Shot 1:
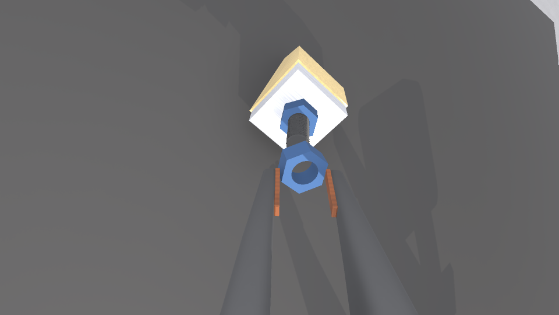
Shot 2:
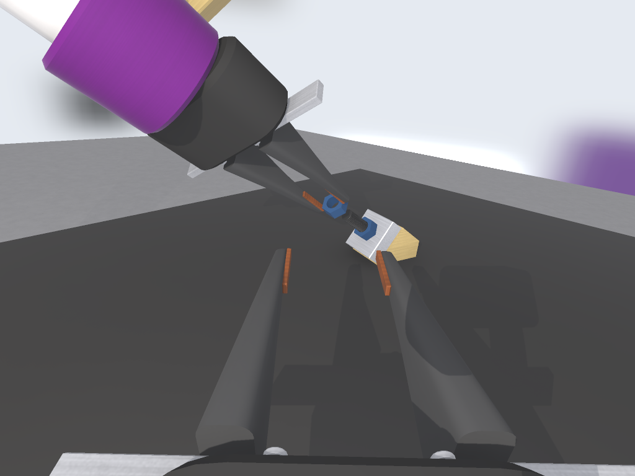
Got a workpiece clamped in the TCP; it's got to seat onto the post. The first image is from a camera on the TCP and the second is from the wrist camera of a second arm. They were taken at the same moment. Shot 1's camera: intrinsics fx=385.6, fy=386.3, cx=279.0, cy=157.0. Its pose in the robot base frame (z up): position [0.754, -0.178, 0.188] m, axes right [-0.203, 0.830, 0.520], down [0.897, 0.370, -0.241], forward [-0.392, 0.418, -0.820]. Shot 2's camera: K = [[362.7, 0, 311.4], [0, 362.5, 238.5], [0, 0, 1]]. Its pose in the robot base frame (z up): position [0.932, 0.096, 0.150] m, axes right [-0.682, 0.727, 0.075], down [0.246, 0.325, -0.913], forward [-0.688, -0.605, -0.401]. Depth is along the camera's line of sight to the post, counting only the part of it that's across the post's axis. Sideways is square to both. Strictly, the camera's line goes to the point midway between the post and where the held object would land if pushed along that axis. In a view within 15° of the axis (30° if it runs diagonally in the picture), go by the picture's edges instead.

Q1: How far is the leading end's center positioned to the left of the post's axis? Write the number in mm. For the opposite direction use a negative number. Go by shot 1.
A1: -1.1
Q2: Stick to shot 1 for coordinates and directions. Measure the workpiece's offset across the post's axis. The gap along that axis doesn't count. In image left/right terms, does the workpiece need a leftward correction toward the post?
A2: Yes
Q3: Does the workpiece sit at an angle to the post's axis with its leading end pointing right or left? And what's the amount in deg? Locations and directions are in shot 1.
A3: left, 14.4 degrees
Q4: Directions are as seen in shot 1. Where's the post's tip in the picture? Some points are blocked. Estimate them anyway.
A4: (297, 145)
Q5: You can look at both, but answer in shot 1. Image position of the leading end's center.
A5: (299, 161)
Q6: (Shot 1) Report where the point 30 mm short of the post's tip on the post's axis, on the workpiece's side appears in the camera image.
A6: (296, 177)
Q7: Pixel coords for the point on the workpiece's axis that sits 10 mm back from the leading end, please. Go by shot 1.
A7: (304, 172)
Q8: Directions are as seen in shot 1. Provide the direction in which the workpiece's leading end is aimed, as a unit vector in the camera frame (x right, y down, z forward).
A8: [-0.19, -0.49, 0.85]
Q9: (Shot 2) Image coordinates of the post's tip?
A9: (346, 214)
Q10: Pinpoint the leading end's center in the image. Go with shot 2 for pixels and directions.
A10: (337, 208)
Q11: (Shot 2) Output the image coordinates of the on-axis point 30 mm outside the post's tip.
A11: (325, 199)
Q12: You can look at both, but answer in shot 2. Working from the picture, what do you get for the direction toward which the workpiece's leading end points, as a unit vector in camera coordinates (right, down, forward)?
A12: [0.46, 0.44, 0.77]
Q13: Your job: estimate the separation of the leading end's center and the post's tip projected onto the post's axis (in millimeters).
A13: 14.6 mm
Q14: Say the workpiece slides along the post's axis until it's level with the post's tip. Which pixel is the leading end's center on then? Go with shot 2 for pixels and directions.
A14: (347, 215)
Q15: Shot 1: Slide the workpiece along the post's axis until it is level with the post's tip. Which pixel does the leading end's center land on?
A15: (299, 146)
